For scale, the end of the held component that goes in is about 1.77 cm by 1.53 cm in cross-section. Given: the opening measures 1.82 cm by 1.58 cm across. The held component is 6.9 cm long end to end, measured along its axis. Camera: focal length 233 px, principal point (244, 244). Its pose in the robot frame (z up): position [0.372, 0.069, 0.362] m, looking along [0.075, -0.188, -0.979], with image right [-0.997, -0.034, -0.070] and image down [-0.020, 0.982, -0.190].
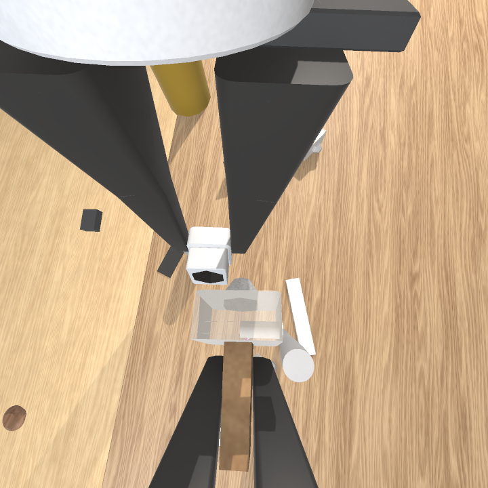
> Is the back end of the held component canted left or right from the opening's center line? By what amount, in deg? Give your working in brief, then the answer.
Tip at (242, 280)
50 mm back along its center line: (238, 399)
If it were straight, that would be at (237, 400)
The difference has a component of 1.1 px right
At about 2.5 px/mm, that's 1.1 / 2.5 = 0.4 mm
Its back end leans asin(0.4 / 50) = 0° that way
Answer: 0 degrees

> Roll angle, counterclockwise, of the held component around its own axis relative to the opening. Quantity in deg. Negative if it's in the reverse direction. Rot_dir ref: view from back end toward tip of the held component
5

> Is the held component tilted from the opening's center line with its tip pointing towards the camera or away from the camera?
Towards

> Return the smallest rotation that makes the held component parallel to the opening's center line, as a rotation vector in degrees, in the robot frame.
[4, 0, 0]

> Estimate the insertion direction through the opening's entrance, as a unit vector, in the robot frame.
[0.02, -0.95, -0.32]

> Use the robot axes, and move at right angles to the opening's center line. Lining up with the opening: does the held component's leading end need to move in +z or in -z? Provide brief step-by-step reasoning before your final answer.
Move right ≈ -17.3 mm, along [-0.99, 0.03, -0.15]
Move away from the camera ≈ 6.3 mm, along [0.15, 0.32, -0.93]
z: -17.3 × -0.15 + 6.3 × -0.93 = -3.3 mm
Answer: -z

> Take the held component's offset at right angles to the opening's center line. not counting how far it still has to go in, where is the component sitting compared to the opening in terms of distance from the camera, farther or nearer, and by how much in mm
nearer, 6.3 mm

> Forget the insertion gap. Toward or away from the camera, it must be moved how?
Away from the camera

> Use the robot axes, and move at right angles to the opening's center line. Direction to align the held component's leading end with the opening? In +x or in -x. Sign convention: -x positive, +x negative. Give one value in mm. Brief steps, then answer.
Move right ≈ -17.3 mm, along [-0.99, 0.03, -0.15]
Move away from the camera ≈ 6.3 mm, along [0.15, 0.32, -0.93]
x: -17.3 × -0.99 + 6.3 × 0.15 = 18.1 mm
Answer: -18.1

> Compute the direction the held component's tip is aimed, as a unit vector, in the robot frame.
[0.02, -0.97, -0.26]
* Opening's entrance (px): (208, 277)
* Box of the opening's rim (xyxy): [192, 270, 223, 283]
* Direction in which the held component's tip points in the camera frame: [0.03, -0.90, 0.44]
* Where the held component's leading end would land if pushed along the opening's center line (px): (242, 275)
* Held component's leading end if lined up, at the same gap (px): (207, 282)
